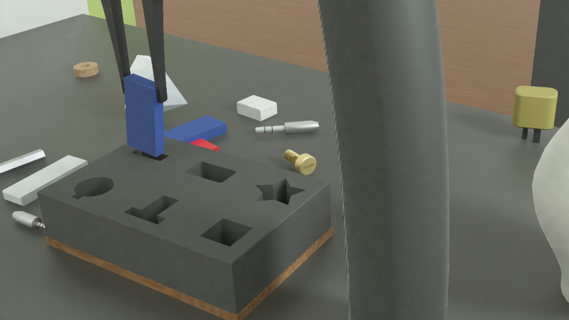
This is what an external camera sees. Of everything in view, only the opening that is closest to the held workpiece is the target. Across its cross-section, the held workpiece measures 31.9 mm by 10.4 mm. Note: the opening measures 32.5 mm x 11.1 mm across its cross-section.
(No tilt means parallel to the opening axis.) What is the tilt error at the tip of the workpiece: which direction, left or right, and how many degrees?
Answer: Left, 6°
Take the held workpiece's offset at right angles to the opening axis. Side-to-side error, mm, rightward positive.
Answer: -3.1 mm
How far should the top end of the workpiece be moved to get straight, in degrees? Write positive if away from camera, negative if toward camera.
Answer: +5°
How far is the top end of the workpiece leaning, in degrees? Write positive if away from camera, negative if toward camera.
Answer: -5°
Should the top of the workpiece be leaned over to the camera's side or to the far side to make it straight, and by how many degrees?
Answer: To the far side, 5 degrees.
